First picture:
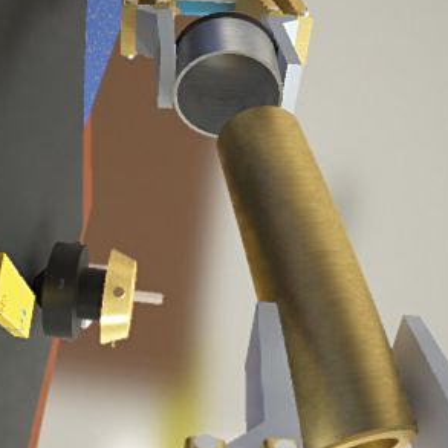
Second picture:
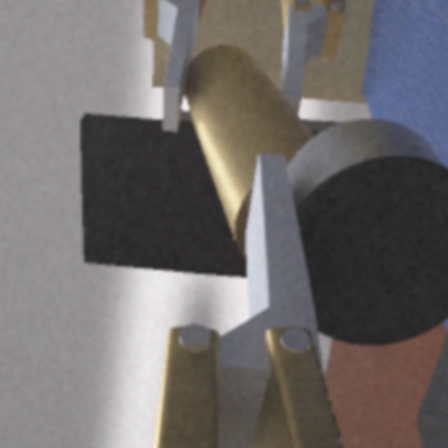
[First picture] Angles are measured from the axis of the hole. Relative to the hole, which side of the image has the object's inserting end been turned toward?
Left

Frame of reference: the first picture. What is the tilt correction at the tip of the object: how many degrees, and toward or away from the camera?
2° away from the camera

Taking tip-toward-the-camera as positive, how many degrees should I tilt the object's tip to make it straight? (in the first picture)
-2 degrees

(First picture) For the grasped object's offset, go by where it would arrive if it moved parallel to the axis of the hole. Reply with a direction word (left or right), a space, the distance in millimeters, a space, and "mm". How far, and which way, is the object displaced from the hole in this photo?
right 10.3 mm

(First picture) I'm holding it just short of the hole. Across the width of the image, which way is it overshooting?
To the right.

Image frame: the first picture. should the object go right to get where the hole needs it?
no

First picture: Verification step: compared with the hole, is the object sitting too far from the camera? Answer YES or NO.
YES

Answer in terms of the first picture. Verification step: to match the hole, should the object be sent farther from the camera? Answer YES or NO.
NO
